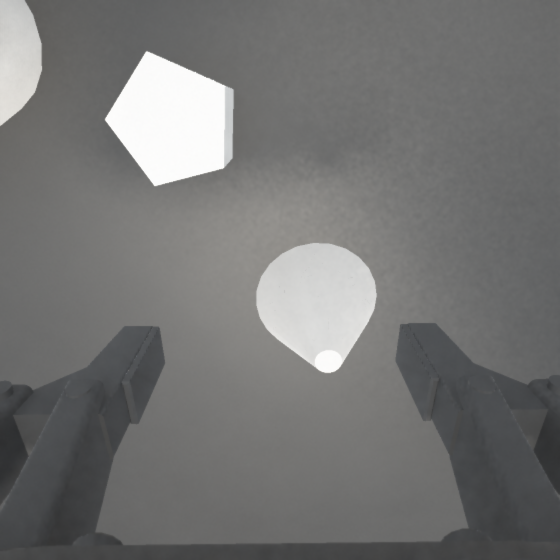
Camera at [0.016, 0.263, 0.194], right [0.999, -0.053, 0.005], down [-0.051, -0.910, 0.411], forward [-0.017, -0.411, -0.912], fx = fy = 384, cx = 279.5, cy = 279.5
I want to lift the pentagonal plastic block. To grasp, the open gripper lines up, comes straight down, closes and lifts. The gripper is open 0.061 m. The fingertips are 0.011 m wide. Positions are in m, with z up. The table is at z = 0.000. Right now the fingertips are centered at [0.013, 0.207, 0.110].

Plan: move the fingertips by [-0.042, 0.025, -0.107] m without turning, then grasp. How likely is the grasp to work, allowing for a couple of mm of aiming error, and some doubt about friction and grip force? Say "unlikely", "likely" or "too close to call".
unlikely

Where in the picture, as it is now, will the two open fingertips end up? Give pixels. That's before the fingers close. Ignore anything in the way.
[128, 183] and [253, 182]

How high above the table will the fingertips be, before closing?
0.004 m

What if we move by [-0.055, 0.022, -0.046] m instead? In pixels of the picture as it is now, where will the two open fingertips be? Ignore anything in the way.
[32, 224] and [207, 222]

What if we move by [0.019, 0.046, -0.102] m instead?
[248, 128] and [383, 127]
